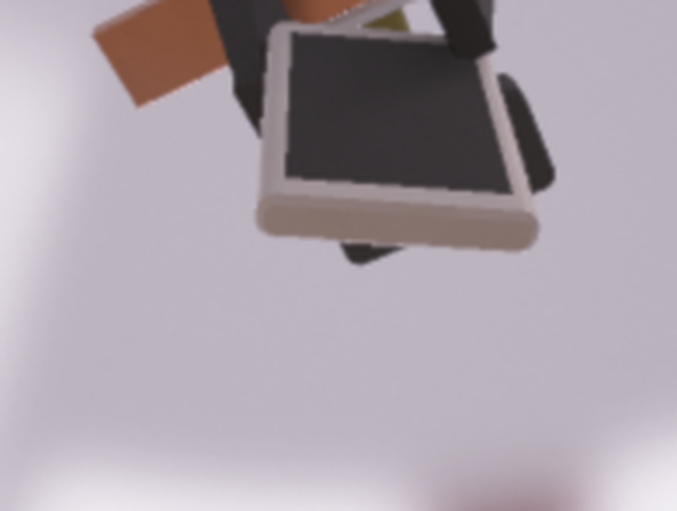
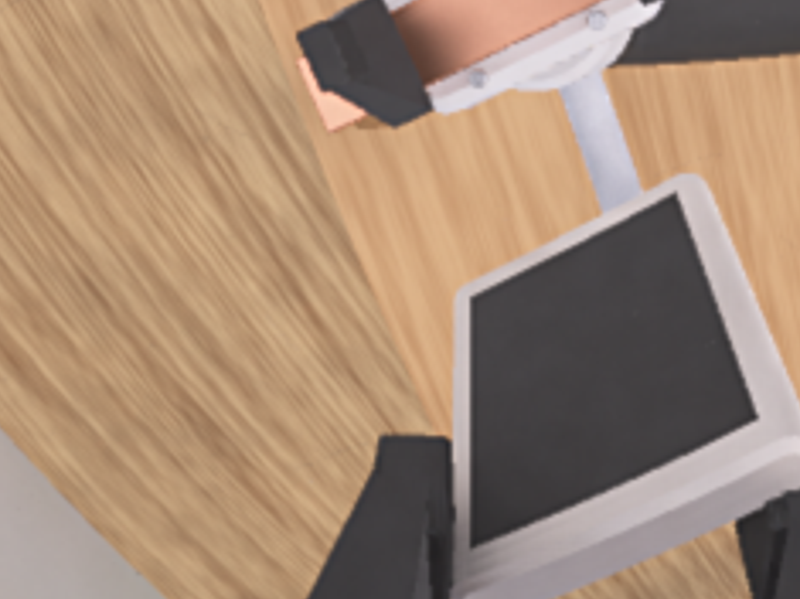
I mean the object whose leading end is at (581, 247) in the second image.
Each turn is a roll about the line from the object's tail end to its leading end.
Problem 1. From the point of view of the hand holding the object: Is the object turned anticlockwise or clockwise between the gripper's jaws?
anticlockwise
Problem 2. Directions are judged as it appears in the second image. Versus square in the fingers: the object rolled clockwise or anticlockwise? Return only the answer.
anticlockwise
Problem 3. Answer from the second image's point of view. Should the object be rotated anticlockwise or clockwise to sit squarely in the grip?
clockwise
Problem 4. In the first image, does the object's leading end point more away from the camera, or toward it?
toward
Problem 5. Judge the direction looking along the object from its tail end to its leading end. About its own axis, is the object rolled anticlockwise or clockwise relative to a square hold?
anticlockwise
